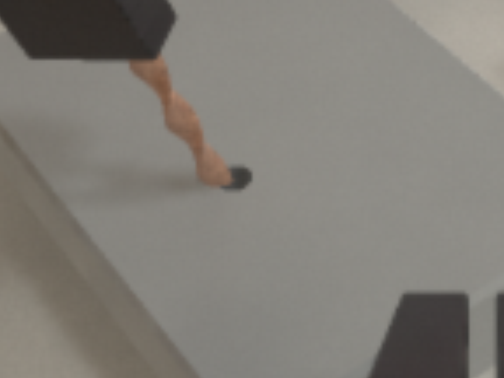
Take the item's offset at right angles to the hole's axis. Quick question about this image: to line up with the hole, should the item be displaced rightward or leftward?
It should be displaced rightward.
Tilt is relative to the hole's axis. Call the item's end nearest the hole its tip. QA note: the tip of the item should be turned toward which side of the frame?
Left
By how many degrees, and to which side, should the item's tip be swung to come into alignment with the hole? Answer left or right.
12 degrees, left
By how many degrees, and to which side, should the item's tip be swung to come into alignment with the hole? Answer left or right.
12 degrees, left
